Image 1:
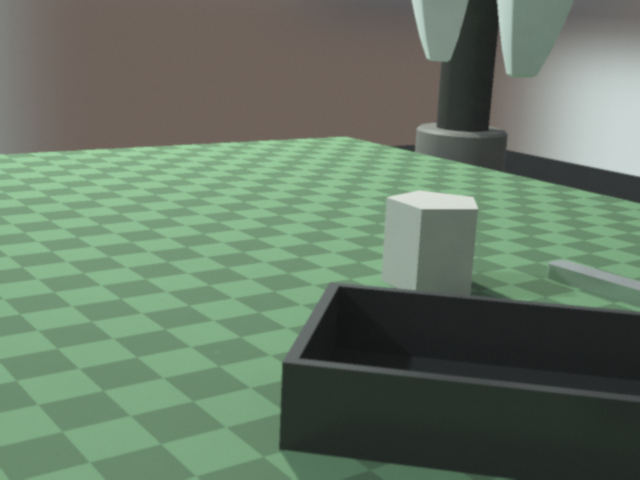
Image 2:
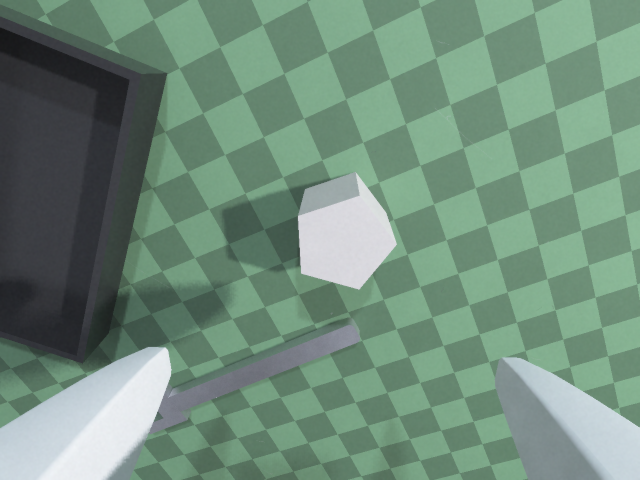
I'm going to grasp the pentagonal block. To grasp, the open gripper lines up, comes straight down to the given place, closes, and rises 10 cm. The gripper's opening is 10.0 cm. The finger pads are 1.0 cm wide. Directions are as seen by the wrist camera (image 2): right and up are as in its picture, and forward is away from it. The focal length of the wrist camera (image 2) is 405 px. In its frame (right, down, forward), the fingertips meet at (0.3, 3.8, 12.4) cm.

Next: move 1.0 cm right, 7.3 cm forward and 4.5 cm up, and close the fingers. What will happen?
It's held firmly, and lifts cleanly.

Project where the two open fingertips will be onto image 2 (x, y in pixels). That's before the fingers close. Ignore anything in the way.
(245, 225) and (451, 228)
